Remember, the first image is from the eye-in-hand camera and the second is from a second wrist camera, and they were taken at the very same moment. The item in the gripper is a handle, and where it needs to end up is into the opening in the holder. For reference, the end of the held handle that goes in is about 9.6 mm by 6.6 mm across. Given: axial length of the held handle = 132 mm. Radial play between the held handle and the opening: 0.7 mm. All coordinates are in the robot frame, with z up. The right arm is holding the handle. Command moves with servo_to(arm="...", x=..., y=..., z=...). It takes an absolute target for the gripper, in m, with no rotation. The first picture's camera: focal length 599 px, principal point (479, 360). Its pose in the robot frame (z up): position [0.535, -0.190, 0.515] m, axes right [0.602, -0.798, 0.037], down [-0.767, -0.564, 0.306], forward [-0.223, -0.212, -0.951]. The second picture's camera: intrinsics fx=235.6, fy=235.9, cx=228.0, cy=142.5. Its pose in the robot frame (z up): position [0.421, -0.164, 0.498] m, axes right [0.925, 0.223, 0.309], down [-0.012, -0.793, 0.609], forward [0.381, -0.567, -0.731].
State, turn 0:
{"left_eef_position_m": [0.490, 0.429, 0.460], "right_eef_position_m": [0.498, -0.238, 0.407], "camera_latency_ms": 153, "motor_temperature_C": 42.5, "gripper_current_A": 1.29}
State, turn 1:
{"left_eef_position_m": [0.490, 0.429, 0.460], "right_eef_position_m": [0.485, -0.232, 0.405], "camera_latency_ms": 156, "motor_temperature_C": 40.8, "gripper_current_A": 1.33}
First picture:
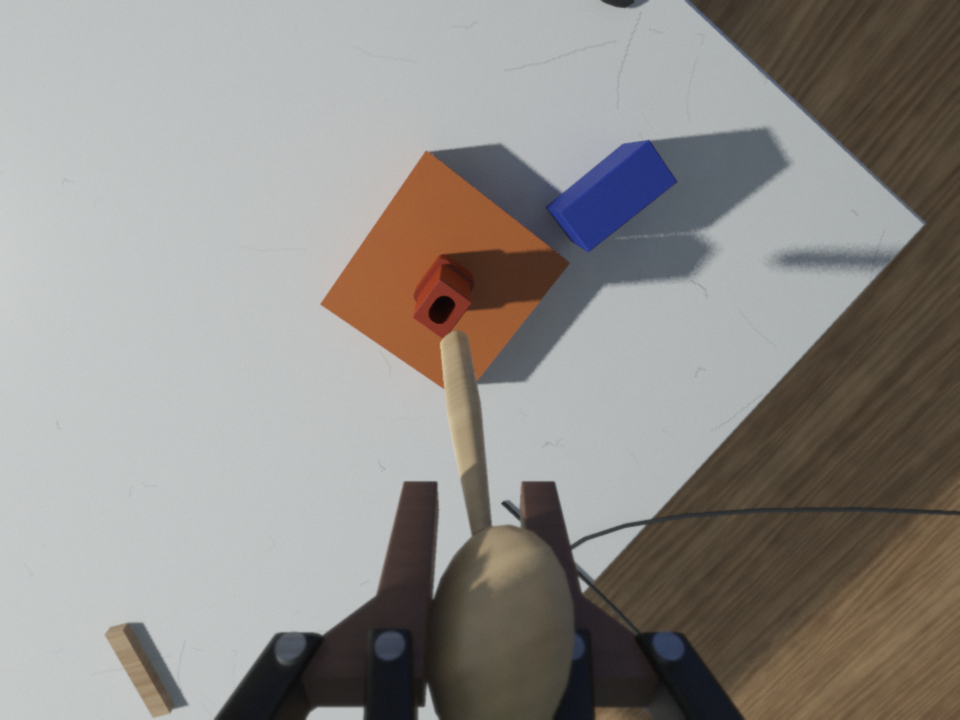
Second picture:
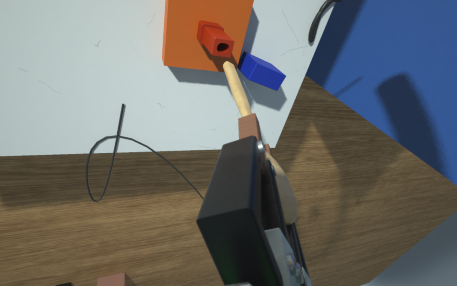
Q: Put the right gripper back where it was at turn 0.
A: servo_to(arm="right", x=0.498, y=-0.238, z=0.407)

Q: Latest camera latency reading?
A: 156 ms

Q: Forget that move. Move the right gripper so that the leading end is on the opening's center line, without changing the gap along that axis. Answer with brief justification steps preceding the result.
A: Now at [0.485, -0.232, 0.405]
Move by [0.001, 0.006, 0.000]
x: 0.485 + 0.001 = 0.486
y: -0.232 + 0.006 = -0.226
z: 0.405 + 0.000 = 0.405
So: servo_to(arm="right", x=0.486, y=-0.226, z=0.405)
